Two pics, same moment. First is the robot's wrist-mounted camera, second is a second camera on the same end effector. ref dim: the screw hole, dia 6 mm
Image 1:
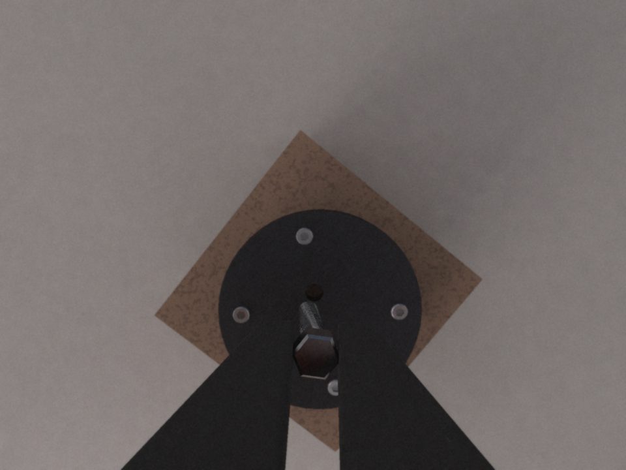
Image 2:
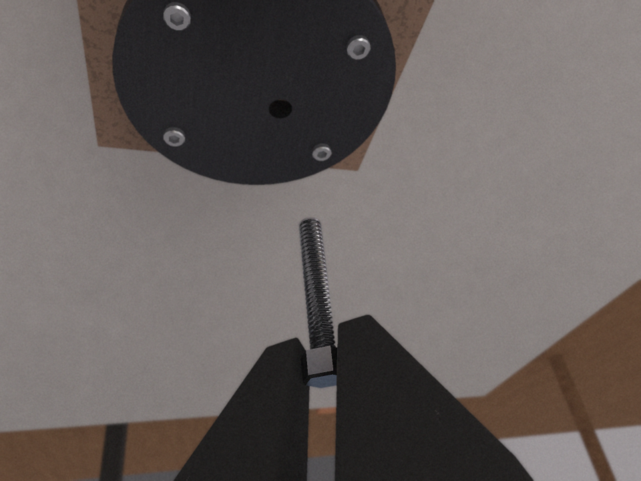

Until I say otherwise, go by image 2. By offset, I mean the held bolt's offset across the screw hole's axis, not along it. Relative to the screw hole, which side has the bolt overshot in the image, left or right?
Right

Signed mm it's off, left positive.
-3.4 mm

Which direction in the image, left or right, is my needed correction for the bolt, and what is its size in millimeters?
Left, 3.4 mm

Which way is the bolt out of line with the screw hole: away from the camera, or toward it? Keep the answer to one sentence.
It is out of line away from the camera.

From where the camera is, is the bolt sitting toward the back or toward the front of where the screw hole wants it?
back

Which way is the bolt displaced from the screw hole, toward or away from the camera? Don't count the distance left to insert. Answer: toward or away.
away

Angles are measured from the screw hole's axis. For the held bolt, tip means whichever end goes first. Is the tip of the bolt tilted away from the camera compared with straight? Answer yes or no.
no
